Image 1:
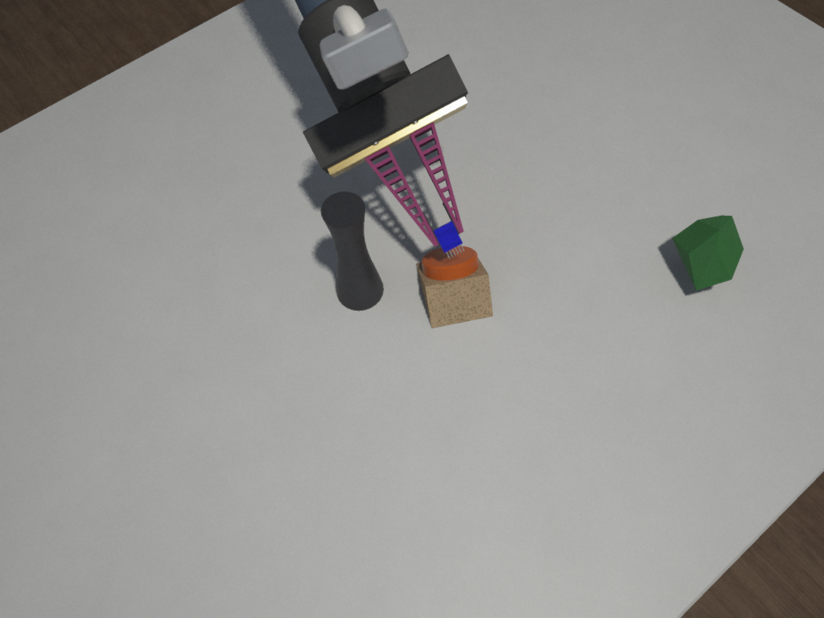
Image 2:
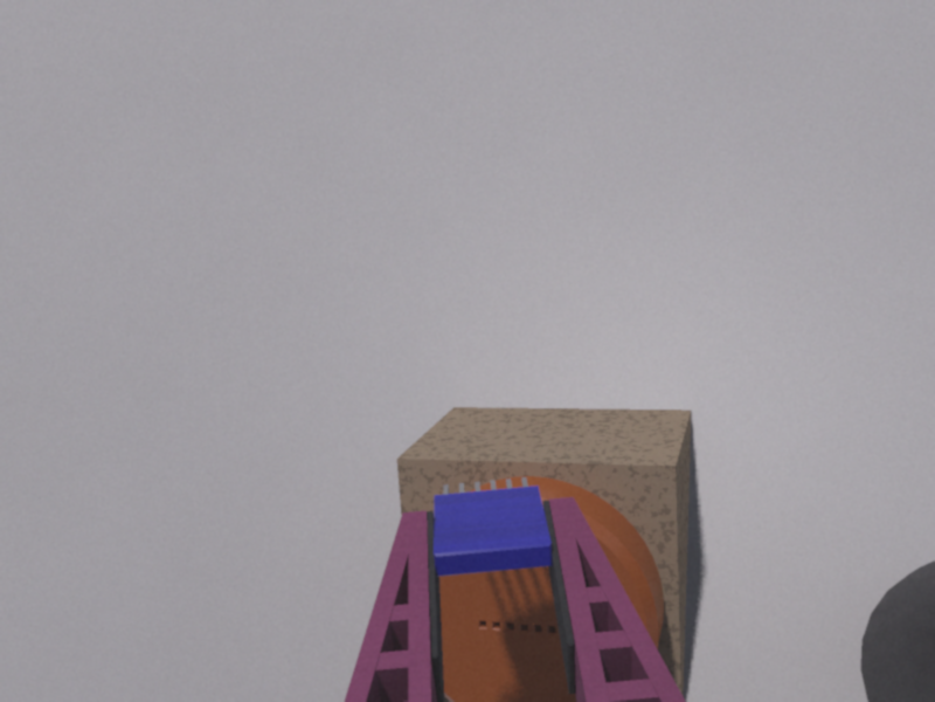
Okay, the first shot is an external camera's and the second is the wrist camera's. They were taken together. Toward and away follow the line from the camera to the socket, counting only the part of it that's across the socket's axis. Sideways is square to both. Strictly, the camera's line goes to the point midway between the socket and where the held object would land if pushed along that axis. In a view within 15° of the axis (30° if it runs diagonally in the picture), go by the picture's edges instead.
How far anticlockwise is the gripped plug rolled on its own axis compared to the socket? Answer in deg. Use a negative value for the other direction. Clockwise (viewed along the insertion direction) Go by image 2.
1
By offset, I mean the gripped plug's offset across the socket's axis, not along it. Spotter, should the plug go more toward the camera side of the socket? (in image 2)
No
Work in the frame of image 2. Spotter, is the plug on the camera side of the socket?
Yes
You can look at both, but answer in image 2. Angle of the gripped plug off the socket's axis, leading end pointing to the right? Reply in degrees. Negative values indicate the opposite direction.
-17
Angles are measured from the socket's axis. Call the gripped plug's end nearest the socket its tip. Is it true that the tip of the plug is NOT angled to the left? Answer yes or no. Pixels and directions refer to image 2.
no
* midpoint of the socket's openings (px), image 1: x=450, y=255
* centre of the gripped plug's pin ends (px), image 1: x=456, y=254
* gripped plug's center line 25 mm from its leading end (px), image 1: x=443, y=227
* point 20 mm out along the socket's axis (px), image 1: x=447, y=232
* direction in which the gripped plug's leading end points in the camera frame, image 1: [0.44, 0.83, 0.34]
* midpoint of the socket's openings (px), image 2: x=516, y=627
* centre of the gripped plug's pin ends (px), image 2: x=485, y=483
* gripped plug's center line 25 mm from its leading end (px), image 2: x=493, y=557
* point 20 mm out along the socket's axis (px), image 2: x=488, y=684
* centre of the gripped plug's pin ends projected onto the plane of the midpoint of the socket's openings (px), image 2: x=502, y=460
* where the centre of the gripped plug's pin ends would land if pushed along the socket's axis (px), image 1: x=458, y=268
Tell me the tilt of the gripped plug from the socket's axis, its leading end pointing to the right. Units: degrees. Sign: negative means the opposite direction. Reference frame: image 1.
18
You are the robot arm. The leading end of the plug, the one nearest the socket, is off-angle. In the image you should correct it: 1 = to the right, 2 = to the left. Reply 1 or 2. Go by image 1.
2
